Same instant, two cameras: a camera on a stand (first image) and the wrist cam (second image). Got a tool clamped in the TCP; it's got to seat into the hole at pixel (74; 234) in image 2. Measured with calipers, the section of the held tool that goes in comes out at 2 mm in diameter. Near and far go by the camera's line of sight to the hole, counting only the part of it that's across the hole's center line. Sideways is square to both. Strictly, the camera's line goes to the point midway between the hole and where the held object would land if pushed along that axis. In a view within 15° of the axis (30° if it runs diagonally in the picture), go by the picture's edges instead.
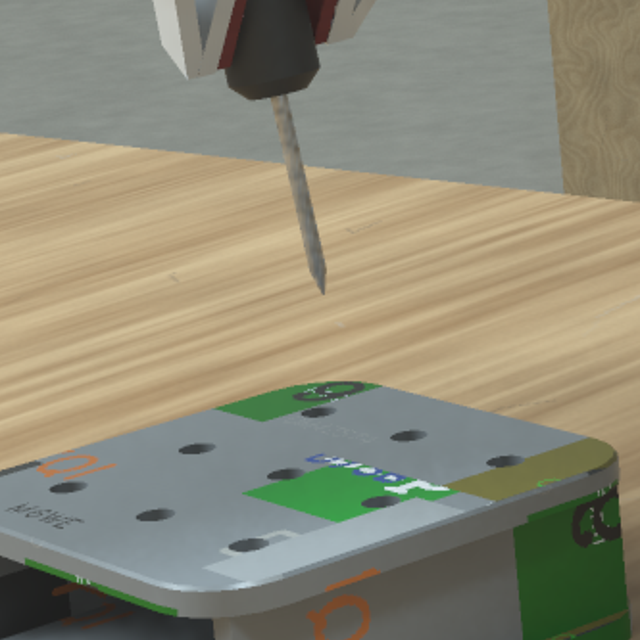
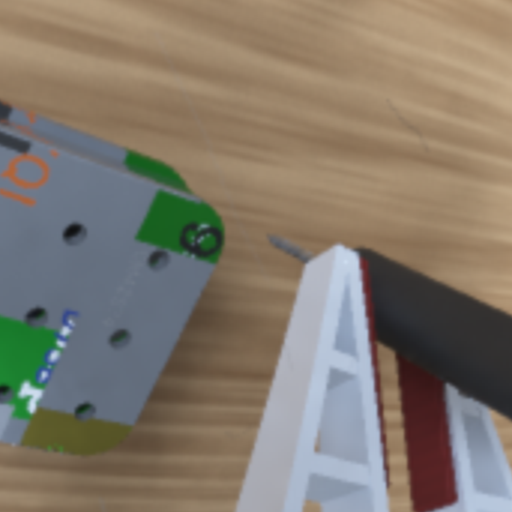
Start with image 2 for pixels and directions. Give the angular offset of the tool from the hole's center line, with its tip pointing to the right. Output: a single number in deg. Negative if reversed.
-7

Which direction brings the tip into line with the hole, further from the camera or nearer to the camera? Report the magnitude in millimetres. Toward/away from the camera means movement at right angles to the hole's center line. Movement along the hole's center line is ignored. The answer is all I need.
18.8 mm nearer

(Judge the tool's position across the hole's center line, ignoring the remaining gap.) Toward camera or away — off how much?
18.8 mm away from the camera.

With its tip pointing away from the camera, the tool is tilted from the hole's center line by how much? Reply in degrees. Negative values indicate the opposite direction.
6

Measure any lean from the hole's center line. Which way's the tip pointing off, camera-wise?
Away from the camera.

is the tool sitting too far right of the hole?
yes
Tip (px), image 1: (323, 294)
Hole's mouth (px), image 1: (197, 448)
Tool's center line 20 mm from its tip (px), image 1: (286, 129)
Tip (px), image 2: (267, 235)
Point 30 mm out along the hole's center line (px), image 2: (133, 327)
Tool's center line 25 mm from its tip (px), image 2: (350, 281)
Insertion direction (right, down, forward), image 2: [-0.44, -0.27, 0.85]
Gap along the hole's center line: 9.3 mm
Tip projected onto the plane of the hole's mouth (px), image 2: (243, 213)
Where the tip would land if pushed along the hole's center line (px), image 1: (331, 371)
